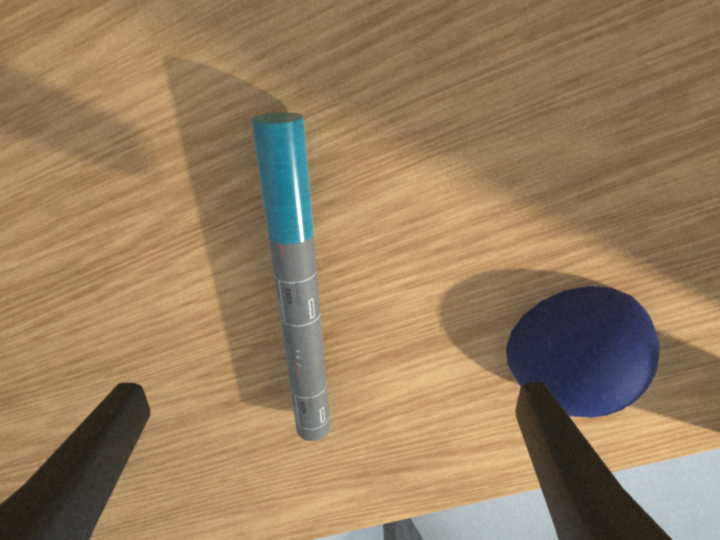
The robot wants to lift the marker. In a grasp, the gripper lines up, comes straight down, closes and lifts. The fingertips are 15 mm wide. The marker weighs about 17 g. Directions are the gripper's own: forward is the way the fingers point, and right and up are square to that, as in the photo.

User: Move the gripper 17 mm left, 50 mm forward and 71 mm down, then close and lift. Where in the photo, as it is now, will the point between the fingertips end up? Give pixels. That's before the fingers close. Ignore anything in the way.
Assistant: (308, 426)

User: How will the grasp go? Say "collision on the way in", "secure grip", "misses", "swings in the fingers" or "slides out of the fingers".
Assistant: secure grip

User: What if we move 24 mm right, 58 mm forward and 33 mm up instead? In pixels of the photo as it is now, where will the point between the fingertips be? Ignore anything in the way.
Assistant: (403, 214)

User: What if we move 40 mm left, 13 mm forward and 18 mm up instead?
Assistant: (196, 322)

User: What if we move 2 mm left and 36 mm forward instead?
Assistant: (330, 324)

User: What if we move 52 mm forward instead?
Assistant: (339, 297)

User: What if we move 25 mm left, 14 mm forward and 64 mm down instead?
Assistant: (277, 489)

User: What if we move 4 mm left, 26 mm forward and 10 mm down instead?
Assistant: (326, 364)

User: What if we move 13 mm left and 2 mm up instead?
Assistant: (286, 394)
